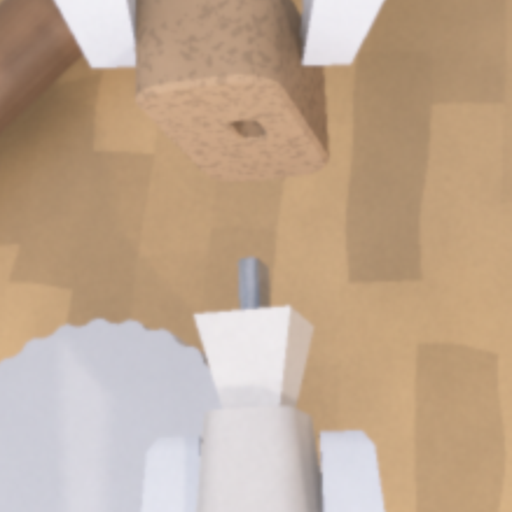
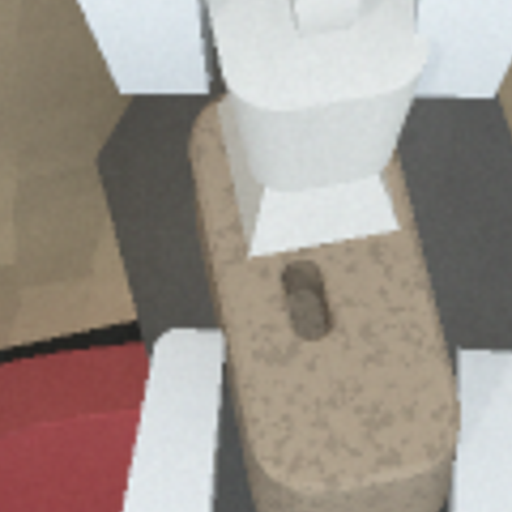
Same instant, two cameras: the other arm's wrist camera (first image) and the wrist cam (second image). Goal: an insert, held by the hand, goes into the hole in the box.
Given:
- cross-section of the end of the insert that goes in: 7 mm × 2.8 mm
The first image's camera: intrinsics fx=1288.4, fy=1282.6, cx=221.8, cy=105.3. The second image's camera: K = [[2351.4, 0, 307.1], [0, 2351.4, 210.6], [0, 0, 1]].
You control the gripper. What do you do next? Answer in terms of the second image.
It's lined up and straight, so push it straight in.
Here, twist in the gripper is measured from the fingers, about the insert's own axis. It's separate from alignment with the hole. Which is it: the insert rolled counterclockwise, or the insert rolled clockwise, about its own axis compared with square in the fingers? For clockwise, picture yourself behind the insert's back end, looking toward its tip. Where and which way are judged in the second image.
counterclockwise
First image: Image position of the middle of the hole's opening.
x=248, y=131
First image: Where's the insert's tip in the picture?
x=253, y=263
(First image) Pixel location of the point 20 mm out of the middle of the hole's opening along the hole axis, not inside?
x=254, y=283
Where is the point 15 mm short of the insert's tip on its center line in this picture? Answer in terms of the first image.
x=258, y=386
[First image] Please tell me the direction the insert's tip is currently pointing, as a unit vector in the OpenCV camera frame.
[-0.03, -0.93, 0.35]
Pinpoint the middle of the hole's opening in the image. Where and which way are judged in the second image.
x=306, y=296
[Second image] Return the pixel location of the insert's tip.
x=307, y=208
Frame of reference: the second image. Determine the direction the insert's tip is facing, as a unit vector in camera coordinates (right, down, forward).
[0.00, 0.44, 0.90]
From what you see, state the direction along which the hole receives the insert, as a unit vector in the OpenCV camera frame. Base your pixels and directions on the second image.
[0.00, 0.44, 0.90]
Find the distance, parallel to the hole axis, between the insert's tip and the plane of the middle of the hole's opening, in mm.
17.5 mm
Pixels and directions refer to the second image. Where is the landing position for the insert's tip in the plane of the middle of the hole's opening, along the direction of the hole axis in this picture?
x=306, y=296
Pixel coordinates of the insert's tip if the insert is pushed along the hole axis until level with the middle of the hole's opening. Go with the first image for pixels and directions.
x=248, y=131
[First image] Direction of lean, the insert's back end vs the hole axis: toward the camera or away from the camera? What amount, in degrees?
0°
